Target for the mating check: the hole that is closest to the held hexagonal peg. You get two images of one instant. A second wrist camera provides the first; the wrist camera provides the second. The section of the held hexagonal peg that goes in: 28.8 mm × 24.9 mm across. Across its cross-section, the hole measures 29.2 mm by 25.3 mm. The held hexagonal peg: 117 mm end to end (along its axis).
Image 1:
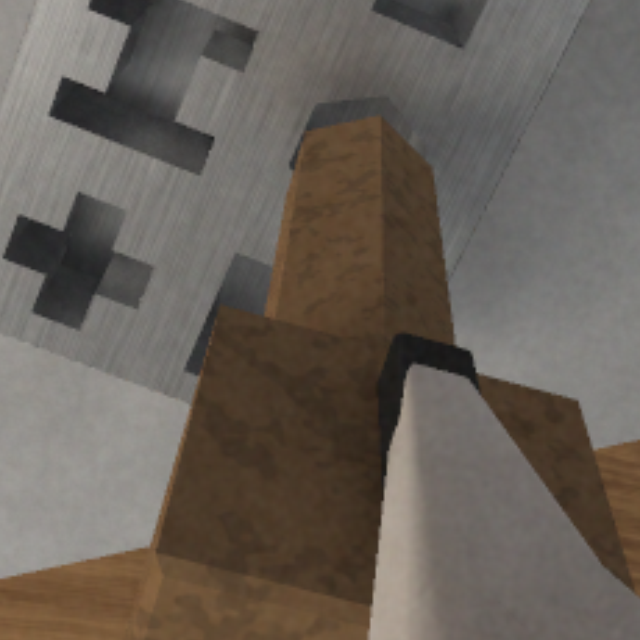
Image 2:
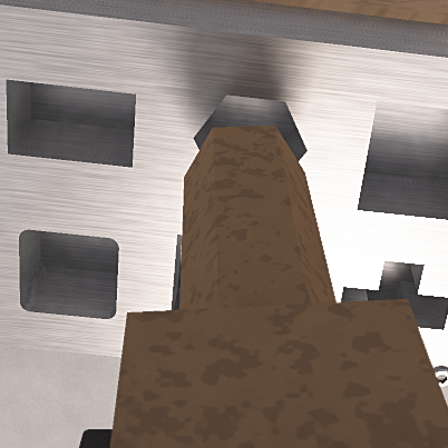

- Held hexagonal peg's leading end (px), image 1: [358, 182]
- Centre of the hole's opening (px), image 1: [358, 157]
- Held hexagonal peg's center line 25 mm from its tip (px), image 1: [356, 247]
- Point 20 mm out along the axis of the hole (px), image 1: [360, 194]
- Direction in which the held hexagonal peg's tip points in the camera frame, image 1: [0.04, -0.34, 0.94]
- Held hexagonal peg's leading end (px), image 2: [244, 174]
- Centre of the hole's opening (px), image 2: [250, 144]
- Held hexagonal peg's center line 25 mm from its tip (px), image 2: [250, 227]
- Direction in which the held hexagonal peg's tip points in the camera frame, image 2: [-0.08, -0.46, 0.88]
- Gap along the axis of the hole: 16 mm
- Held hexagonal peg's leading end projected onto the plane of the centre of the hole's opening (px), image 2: [247, 146]
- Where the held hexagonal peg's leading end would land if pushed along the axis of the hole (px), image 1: [357, 153]
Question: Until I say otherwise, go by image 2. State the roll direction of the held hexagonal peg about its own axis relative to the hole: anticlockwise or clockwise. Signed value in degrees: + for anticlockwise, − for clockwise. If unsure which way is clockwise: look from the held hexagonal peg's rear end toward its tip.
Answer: +7
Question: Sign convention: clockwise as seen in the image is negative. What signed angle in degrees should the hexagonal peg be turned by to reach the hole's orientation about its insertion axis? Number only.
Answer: -7
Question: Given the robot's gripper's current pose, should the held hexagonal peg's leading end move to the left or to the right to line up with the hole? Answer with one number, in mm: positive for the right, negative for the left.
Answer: +1
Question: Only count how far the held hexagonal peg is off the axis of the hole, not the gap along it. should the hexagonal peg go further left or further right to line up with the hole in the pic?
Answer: further right
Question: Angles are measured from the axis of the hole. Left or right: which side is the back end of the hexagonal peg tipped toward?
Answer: Right
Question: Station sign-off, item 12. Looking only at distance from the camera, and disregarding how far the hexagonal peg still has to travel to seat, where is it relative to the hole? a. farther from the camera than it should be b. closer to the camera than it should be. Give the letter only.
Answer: a
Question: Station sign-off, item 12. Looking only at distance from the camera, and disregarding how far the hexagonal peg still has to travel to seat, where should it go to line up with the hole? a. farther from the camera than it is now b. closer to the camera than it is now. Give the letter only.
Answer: b
